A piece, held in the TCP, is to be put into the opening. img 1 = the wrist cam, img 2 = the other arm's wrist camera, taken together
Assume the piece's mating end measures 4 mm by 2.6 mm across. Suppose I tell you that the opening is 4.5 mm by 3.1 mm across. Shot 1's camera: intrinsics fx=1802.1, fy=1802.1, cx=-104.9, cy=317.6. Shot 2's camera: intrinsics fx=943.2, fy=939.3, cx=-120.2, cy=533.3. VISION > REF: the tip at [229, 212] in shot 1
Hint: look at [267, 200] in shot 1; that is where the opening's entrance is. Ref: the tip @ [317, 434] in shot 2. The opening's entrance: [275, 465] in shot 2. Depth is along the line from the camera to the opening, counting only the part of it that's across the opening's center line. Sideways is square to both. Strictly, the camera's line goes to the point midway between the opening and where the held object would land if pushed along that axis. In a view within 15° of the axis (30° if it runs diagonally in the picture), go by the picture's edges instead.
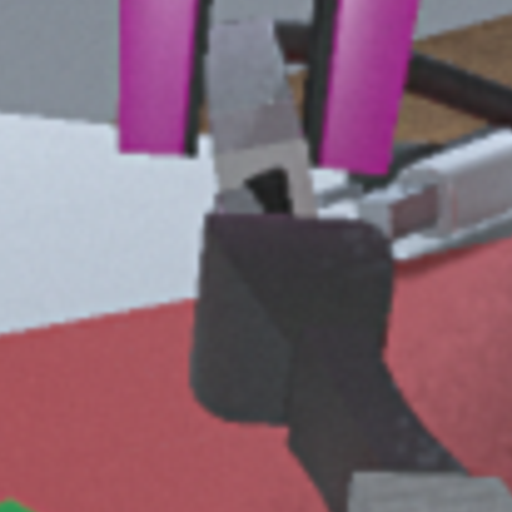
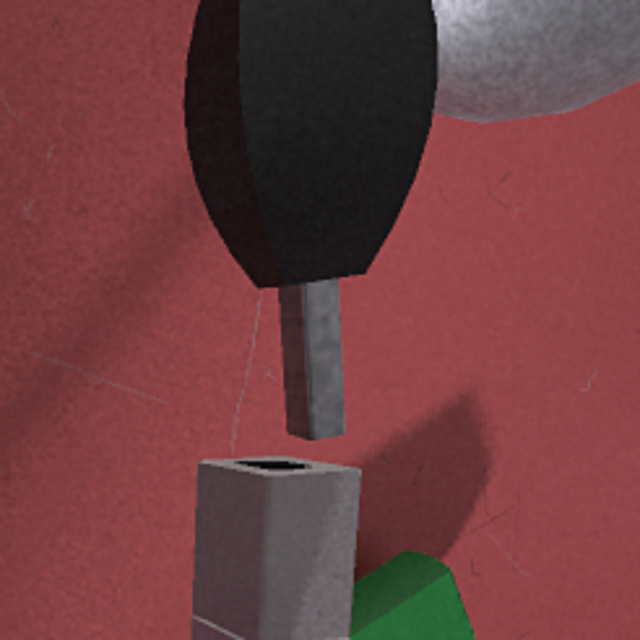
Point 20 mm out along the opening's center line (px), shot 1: [287, 301]
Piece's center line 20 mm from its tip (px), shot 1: [284, 310]
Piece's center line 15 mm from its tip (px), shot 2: [304, 194]
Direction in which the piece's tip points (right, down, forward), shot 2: [0.15, 0.96, 0.22]
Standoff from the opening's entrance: 2 mm
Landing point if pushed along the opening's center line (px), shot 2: [315, 462]
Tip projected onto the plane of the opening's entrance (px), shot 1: [228, 204]

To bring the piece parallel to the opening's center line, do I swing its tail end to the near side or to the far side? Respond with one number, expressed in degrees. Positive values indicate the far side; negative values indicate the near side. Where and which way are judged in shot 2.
4.1

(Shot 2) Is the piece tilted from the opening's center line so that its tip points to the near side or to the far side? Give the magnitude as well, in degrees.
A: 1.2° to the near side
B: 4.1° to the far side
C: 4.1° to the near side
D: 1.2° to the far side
B

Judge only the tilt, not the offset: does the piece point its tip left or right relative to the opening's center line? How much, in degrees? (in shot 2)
5.9° right

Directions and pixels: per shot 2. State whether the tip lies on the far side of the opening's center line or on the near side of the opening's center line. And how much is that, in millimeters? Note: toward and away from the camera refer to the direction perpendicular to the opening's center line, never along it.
1 mm to the far side

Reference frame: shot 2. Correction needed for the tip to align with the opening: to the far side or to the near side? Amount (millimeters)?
1 mm to the near side

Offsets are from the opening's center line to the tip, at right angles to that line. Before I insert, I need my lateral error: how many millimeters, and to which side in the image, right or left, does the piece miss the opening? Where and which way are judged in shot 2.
2 mm, right

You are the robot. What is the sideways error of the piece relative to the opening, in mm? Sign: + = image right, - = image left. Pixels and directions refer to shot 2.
+2 mm

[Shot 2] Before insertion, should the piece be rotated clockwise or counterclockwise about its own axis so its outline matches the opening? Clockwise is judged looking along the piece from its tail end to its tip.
Counterclockwise
